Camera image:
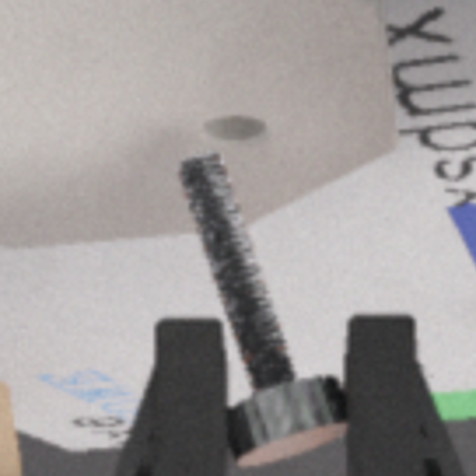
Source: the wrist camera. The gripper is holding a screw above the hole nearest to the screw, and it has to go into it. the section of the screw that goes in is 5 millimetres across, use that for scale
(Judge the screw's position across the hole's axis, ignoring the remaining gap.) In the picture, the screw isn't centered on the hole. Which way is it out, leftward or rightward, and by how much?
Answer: Leftward, 3.8 mm
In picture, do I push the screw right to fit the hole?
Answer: Yes
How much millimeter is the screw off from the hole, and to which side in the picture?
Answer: 3.8 mm to the left
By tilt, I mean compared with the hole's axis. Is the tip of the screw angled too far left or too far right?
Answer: Too far left
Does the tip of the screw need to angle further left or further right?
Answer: Further right
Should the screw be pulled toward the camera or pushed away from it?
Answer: pushed
